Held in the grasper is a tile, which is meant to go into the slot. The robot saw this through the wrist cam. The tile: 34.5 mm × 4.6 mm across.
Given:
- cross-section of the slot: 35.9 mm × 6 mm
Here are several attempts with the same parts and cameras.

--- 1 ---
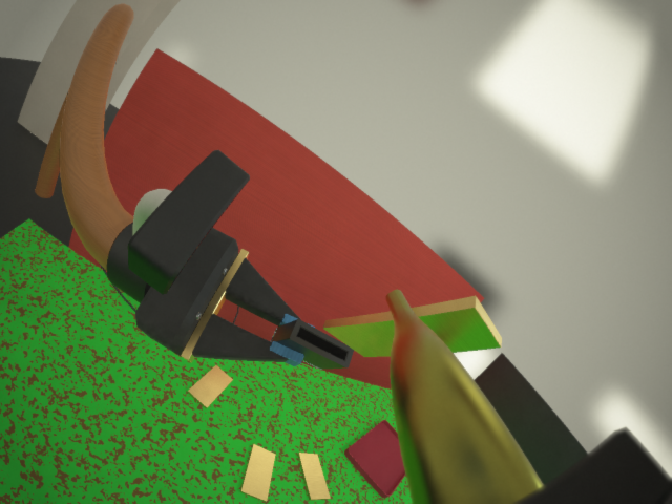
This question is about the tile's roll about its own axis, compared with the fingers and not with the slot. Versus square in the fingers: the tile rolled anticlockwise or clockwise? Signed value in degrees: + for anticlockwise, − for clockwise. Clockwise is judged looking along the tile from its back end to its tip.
18
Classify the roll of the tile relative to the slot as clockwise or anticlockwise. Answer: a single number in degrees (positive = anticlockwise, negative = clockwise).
-1
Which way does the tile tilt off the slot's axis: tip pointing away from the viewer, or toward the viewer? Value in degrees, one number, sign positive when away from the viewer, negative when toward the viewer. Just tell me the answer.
-9
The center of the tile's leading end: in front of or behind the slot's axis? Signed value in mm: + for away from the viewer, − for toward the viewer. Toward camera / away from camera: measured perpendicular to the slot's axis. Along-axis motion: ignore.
0.1
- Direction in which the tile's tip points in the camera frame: [-0.68, 0.26, 0.69]

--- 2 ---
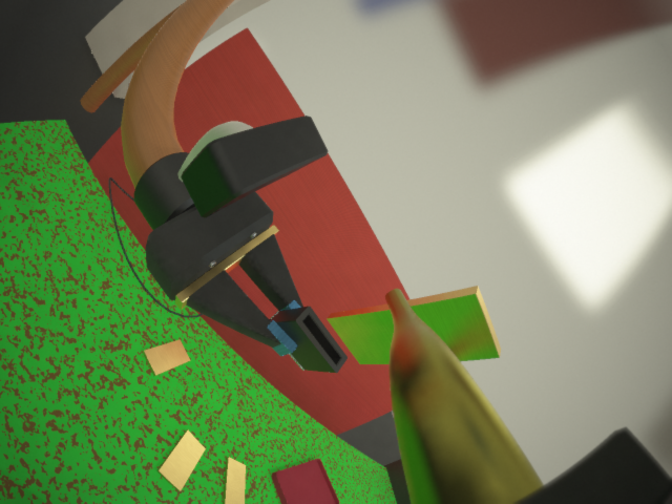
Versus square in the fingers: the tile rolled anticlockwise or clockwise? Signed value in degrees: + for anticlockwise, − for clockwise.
0
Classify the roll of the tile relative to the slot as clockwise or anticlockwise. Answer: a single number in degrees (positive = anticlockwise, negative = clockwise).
0
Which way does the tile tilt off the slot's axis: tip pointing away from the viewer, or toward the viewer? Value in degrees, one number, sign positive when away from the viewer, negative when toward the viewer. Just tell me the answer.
0
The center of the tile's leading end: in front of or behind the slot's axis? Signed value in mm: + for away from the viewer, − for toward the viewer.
0.0
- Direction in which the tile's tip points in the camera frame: [-0.68, 0.26, 0.69]

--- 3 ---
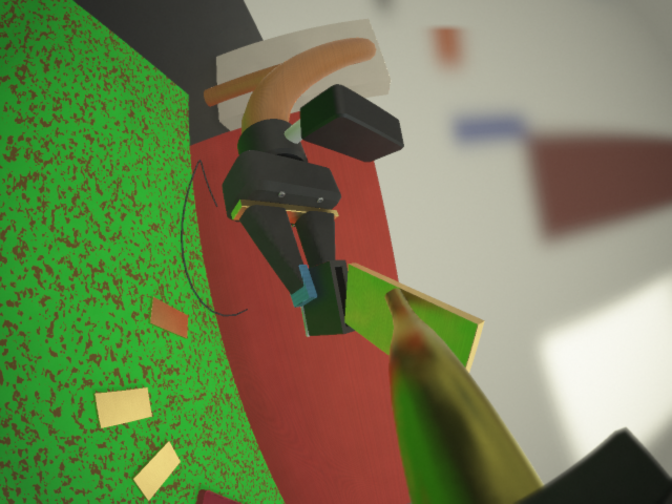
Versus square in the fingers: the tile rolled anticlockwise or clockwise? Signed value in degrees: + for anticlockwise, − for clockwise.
-30
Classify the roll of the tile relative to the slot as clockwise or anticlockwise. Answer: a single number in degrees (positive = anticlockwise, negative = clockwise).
4
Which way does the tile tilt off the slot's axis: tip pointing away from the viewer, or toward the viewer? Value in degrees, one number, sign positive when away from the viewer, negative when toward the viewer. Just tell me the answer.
15
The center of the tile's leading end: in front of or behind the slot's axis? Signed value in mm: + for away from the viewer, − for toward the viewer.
-6.8
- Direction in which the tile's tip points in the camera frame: [-0.52, -0.23, 0.83]

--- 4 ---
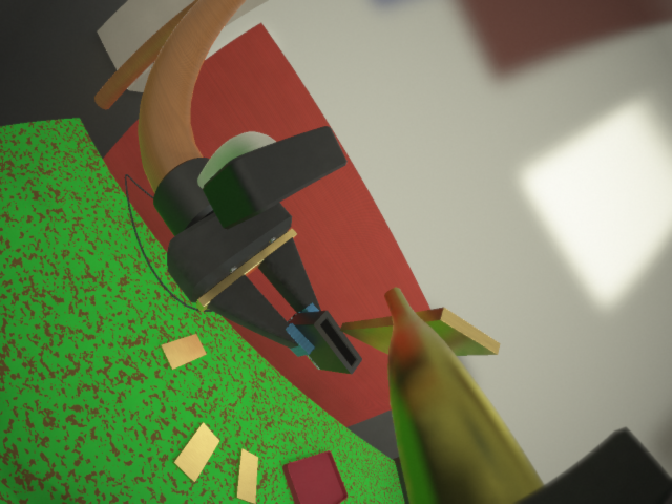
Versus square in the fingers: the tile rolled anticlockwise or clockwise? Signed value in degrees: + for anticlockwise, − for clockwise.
23
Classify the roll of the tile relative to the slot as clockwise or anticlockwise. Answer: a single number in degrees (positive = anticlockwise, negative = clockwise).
21
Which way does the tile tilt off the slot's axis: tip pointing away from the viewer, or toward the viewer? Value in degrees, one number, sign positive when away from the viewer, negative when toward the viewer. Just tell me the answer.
17
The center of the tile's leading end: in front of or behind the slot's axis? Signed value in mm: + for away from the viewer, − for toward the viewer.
3.7
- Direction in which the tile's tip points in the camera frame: [-0.40, 0.28, 0.87]

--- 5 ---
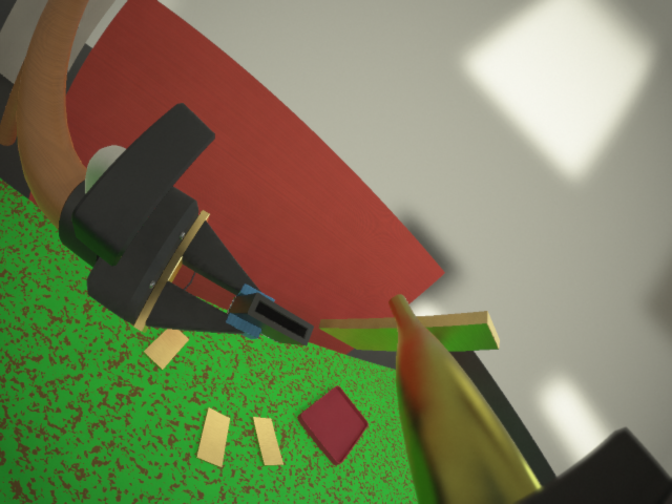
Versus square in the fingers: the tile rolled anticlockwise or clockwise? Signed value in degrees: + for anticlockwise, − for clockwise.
27
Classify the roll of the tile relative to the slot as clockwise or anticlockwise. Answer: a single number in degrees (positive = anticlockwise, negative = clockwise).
3
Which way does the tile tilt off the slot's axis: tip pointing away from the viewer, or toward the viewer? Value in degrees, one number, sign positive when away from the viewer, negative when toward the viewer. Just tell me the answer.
-9
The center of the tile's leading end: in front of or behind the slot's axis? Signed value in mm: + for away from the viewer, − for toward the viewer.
17.1
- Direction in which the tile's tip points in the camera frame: [-0.77, 0.16, 0.62]

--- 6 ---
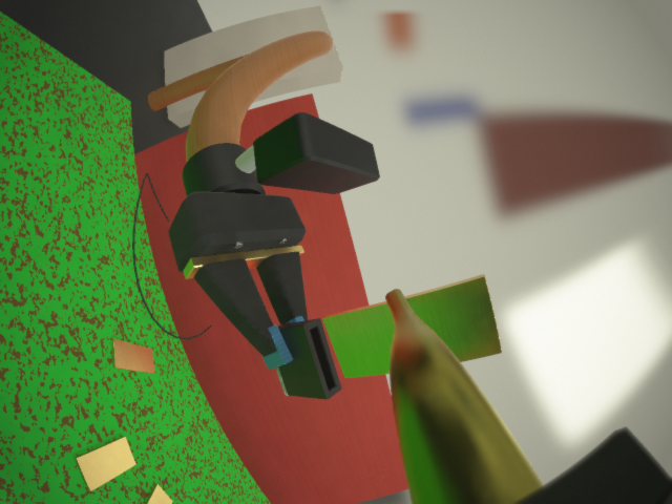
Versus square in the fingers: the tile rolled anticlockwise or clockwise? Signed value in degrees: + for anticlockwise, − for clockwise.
-17
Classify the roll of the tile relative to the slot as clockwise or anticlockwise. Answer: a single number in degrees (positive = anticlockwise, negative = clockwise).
6
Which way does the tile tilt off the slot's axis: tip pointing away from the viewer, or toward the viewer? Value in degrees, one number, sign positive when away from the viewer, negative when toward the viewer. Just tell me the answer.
-7
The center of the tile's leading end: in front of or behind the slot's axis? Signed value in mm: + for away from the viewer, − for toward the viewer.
-1.7
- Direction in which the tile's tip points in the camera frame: [-0.82, 0.30, 0.48]

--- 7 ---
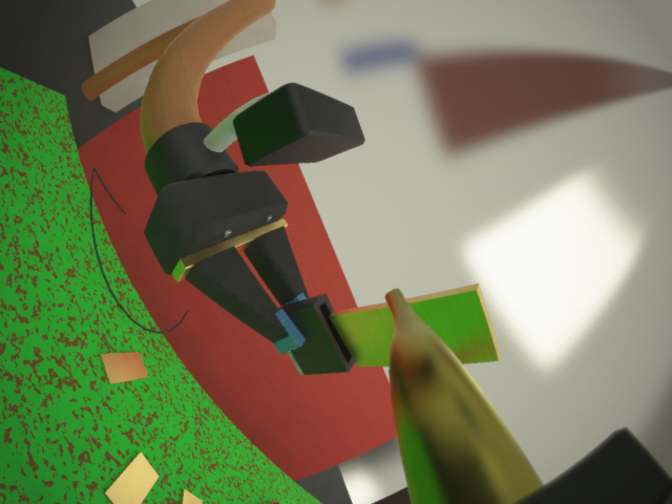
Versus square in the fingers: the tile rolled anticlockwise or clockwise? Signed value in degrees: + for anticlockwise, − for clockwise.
-7
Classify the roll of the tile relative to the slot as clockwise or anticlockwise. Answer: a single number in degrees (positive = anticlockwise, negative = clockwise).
3
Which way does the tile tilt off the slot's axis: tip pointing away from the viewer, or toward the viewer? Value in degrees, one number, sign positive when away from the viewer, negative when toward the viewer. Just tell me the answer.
12
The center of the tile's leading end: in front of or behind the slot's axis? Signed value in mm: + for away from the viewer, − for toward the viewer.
3.4
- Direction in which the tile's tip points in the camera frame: [-0.68, 0.26, 0.69]

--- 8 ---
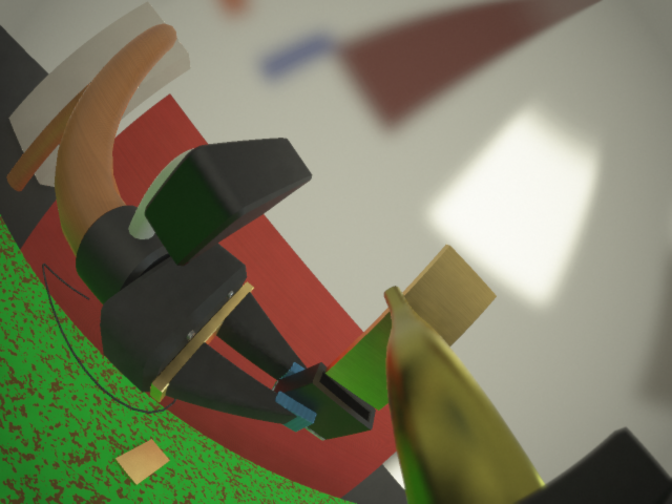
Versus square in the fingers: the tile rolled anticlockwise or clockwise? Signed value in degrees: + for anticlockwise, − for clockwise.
-6
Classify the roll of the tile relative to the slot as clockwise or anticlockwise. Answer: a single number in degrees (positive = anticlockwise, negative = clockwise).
-3
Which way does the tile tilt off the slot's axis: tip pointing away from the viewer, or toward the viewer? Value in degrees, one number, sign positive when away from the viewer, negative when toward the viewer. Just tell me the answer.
-10
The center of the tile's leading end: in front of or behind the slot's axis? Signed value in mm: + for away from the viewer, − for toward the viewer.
0.4
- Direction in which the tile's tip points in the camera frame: [-0.66, 0.74, 0.12]
